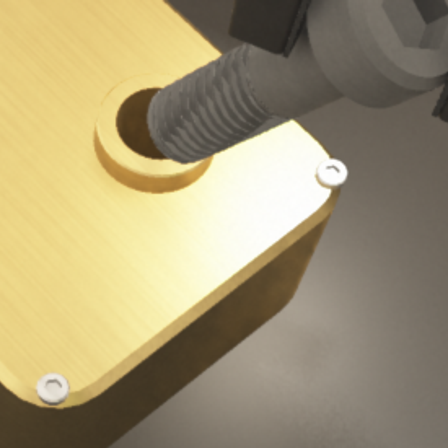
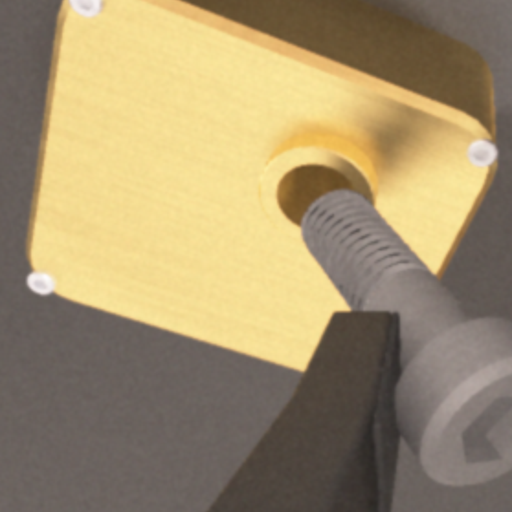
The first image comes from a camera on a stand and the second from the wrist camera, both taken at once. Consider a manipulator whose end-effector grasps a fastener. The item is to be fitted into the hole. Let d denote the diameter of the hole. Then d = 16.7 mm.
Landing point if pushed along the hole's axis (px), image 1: (175, 140)
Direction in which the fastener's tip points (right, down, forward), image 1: [-0.43, 0.11, 0.89]
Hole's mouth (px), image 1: (158, 123)
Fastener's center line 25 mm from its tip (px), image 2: (390, 290)
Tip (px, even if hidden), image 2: (336, 222)
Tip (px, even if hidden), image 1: (179, 125)
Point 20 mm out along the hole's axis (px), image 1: (173, 60)
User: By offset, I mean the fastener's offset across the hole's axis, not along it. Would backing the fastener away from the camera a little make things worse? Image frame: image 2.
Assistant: Yes
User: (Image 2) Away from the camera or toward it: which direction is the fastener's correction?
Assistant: Toward the camera.
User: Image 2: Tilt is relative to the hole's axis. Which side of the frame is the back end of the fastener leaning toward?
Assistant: Right
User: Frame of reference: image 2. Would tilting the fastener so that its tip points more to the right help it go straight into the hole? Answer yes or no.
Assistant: yes
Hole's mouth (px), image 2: (316, 199)
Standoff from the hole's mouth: 5 mm
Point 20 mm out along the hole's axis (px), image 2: (299, 256)
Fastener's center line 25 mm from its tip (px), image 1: (264, 84)
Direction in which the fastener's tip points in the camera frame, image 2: [-0.49, -0.51, 0.71]
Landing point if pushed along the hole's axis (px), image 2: (339, 208)
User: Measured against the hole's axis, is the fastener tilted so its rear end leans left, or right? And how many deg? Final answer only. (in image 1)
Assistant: 30 degrees right
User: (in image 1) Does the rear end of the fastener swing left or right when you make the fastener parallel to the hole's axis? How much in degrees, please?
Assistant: 30 degrees left
